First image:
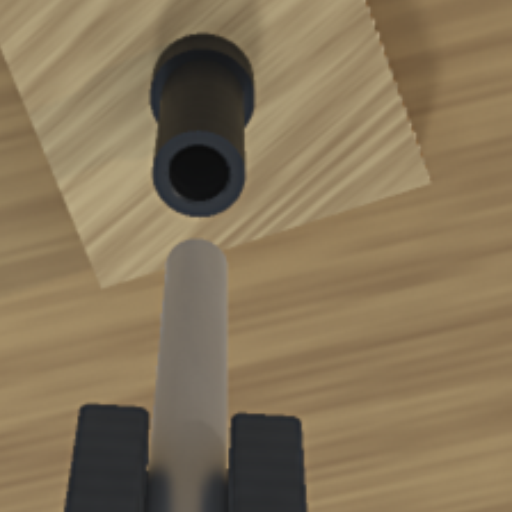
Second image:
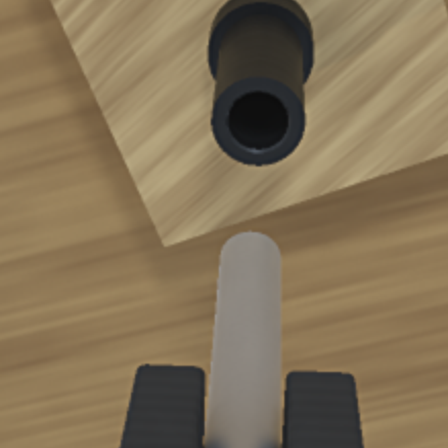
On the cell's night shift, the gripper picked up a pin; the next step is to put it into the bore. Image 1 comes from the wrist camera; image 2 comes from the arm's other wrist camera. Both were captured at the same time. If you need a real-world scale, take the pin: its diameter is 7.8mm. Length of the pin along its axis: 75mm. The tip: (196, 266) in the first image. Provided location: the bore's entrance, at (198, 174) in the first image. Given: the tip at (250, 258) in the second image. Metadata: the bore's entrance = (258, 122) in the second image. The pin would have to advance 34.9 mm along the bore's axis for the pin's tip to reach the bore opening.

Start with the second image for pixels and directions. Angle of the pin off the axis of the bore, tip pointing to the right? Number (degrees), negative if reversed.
0

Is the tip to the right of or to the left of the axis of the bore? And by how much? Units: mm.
Left, 0.3 mm

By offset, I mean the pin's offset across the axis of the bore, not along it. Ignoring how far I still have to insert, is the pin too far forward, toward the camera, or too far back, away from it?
It's too far back.

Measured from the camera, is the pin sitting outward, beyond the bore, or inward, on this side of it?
Outward
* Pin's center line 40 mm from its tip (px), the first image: (187, 476)
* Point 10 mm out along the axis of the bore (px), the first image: (197, 205)
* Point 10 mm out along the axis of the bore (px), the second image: (257, 149)
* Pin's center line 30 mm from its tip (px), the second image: (244, 393)
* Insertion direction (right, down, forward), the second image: [0.03, -0.53, 0.84]
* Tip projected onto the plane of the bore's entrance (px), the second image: (255, 148)
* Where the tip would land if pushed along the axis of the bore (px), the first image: (201, 148)
